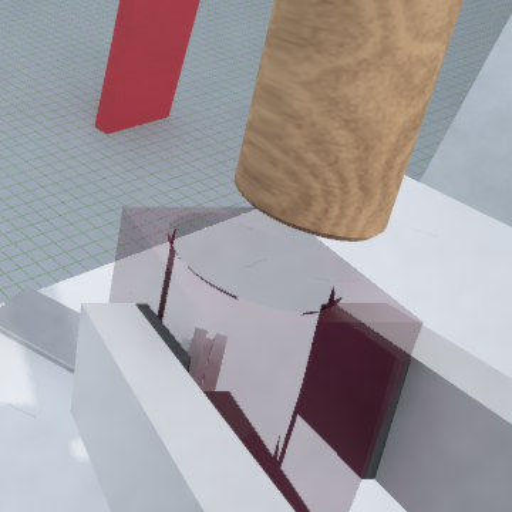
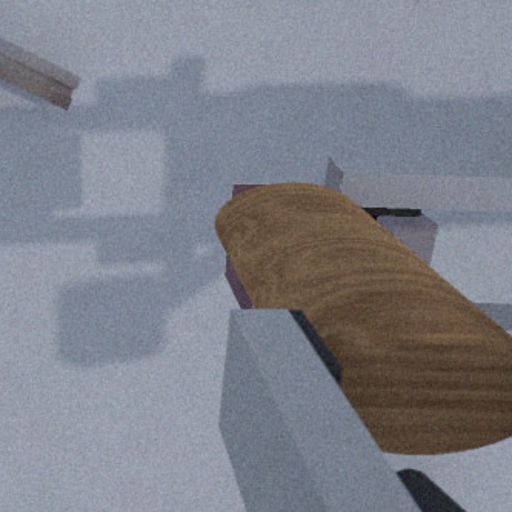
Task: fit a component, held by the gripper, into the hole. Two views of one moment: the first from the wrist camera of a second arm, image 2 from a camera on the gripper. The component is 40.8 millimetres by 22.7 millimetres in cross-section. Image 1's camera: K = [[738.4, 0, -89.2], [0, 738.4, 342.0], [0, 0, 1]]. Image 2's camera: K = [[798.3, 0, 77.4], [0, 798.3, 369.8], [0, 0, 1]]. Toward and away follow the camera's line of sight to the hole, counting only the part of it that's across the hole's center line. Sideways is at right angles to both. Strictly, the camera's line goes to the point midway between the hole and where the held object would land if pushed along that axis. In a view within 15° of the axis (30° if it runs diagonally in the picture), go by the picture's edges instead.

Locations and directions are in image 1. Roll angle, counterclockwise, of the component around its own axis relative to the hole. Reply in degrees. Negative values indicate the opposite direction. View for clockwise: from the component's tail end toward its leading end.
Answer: -1
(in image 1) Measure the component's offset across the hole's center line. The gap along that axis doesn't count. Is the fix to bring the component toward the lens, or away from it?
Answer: Toward the lens, 24.2 mm.
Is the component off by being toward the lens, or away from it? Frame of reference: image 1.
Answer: Away from the lens, 24.2 mm.
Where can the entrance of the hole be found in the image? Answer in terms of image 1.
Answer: [248, 254]
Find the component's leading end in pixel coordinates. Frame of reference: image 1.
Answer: [302, 204]
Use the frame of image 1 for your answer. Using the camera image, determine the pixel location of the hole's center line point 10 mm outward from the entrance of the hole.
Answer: [261, 199]
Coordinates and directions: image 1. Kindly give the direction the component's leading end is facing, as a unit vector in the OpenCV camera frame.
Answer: [0.00, 0.87, 0.50]
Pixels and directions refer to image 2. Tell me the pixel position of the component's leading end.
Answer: [287, 222]
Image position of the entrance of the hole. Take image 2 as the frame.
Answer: [341, 277]
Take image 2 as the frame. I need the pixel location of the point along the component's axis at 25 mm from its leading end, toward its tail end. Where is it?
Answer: [311, 251]
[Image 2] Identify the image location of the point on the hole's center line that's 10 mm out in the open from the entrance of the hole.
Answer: [351, 290]
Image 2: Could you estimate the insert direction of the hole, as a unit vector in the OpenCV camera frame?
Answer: [0.00, -0.45, 0.89]
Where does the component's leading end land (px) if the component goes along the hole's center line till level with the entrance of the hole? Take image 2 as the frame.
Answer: [285, 219]
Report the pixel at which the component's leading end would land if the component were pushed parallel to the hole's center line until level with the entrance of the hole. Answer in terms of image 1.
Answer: [298, 218]
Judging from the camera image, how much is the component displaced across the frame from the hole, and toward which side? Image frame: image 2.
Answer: 18.3 mm toward the left
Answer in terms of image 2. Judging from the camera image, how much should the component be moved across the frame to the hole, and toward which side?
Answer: 18.3 mm toward the right
